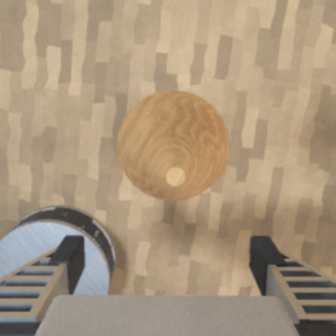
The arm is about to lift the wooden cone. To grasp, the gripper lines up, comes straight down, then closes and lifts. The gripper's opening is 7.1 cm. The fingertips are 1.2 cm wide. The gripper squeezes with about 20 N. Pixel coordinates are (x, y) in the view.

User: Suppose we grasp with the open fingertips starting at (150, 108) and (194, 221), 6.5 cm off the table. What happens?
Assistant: It's held firmly, and lifts cleanly.
